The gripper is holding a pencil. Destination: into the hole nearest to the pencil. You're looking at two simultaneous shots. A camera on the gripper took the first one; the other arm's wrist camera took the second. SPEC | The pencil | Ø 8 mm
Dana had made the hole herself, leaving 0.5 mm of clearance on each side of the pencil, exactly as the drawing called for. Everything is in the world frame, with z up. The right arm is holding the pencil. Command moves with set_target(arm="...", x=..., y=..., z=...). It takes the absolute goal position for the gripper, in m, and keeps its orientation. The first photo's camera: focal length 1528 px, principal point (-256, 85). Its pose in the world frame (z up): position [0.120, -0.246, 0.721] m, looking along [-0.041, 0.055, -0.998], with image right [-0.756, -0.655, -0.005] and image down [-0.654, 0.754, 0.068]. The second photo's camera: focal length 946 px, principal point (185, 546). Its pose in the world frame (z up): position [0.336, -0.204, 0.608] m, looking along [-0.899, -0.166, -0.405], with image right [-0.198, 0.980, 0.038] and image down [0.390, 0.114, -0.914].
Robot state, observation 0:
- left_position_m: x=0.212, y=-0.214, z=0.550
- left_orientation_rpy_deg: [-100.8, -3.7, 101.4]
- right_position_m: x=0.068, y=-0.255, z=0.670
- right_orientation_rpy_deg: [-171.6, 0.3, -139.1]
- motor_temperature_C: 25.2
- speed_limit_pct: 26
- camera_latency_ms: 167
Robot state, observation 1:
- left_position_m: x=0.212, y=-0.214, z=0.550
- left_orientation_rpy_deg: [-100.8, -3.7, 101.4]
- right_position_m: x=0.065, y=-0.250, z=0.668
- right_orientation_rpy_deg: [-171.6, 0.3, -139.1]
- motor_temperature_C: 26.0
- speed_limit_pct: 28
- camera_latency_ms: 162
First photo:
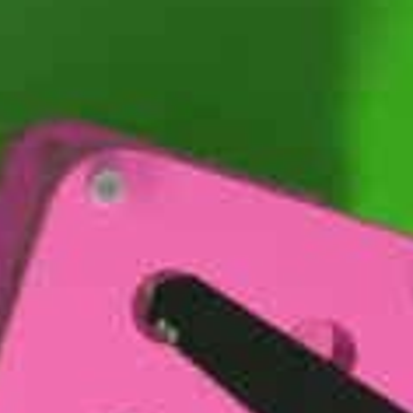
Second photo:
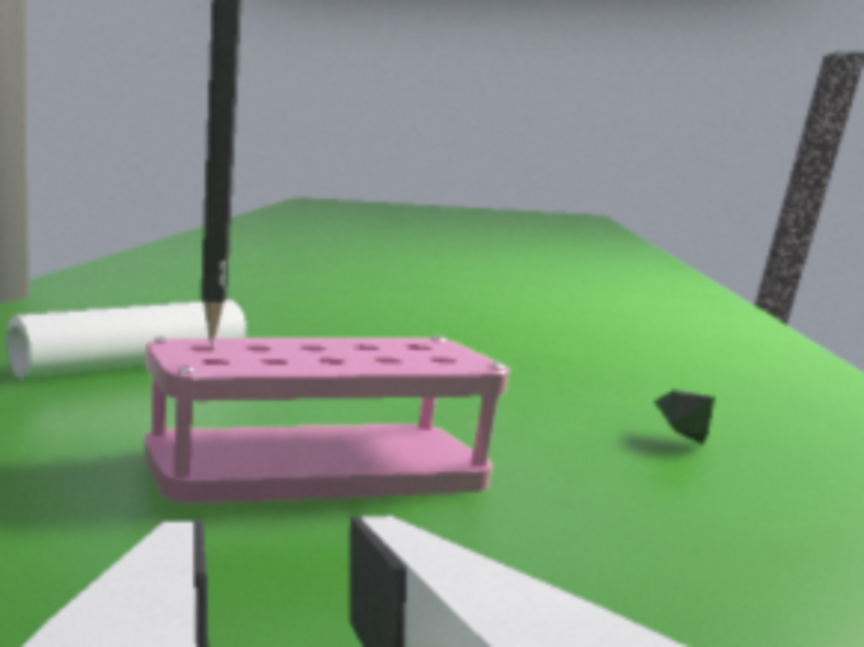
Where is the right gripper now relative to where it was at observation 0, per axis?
x=-0.003, y=0.005, z=-0.002

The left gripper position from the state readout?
x=0.212, y=-0.214, z=0.550

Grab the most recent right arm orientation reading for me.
[-171.6, 0.3, -139.1]
